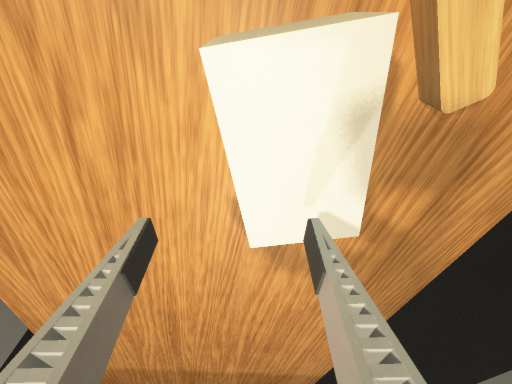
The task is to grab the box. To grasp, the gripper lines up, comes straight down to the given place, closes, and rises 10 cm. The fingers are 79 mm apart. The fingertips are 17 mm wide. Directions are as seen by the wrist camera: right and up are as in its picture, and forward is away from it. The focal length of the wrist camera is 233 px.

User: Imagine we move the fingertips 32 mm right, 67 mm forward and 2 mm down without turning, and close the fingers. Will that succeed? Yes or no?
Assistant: No

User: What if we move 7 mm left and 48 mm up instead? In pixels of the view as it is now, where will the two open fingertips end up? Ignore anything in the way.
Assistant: (142, 138) and (292, 140)

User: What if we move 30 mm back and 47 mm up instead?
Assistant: (121, 120) and (320, 123)

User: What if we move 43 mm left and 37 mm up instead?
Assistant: (72, 157) and (223, 159)

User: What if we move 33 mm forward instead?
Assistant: (176, 221) and (295, 221)

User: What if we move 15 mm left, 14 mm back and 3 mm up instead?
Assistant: (107, 228) and (278, 228)

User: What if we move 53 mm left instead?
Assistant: (53, 229) and (205, 229)

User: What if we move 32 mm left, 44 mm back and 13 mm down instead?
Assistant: (1, 288) and (238, 287)
